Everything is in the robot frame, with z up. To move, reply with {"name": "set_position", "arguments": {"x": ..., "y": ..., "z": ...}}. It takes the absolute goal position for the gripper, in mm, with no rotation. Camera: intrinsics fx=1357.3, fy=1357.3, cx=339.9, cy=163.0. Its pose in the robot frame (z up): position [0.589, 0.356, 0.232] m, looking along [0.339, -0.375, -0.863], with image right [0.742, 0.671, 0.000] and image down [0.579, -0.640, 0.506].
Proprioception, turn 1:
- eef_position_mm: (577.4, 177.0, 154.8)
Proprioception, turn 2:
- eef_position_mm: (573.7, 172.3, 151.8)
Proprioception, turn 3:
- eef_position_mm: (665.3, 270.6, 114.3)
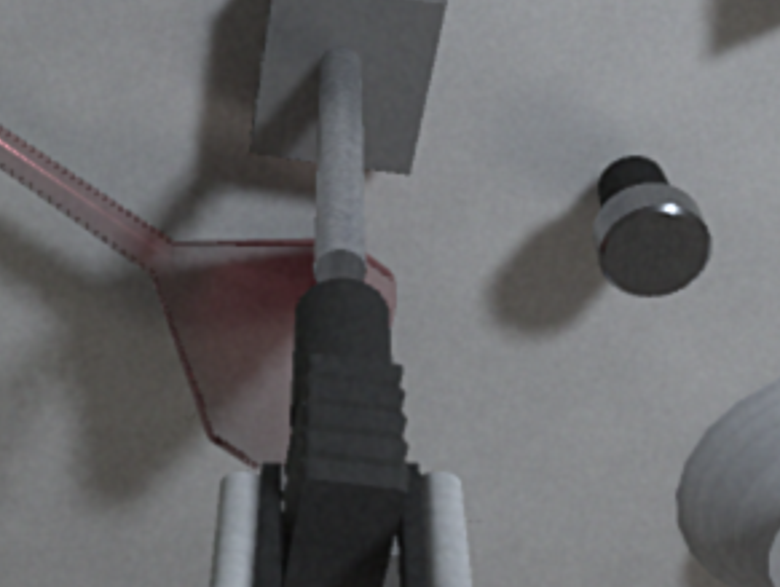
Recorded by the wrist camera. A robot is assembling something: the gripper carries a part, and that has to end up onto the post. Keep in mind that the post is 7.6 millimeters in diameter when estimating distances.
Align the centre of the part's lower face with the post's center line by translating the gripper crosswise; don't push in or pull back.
{"name": "set_position", "arguments": {"x": 665.1, "y": 270.4, "z": 114.3}}

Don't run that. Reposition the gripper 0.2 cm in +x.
{"name": "set_position", "arguments": {"x": 667.3, "y": 270.6, "z": 114.3}}
